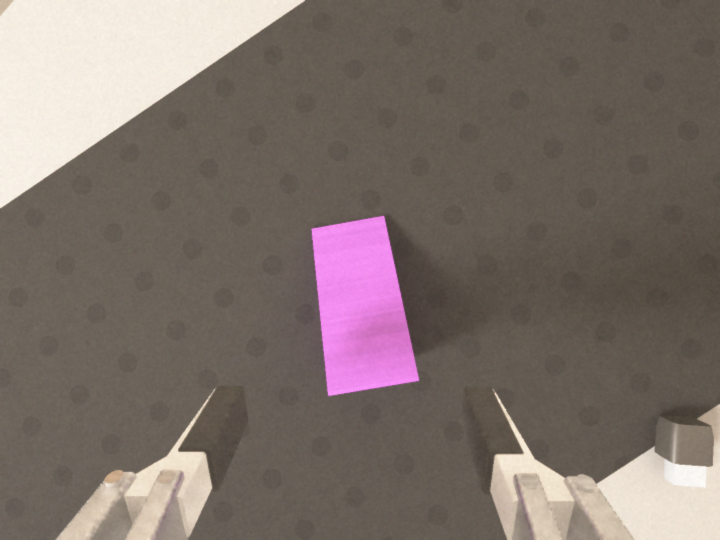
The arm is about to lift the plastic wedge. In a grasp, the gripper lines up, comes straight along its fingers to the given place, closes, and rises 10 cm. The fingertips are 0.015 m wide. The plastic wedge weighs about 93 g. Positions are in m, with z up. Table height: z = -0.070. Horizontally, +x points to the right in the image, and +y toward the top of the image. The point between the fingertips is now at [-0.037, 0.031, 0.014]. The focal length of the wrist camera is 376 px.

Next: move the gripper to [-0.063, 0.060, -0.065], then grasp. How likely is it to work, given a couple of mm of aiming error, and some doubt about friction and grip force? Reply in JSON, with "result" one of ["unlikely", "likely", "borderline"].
{"result": "unlikely"}
